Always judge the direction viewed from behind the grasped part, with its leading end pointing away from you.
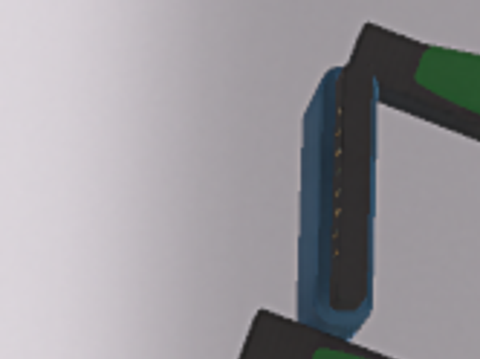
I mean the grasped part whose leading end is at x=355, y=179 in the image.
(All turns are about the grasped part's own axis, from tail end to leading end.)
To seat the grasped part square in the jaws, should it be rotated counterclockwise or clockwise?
Counterclockwise
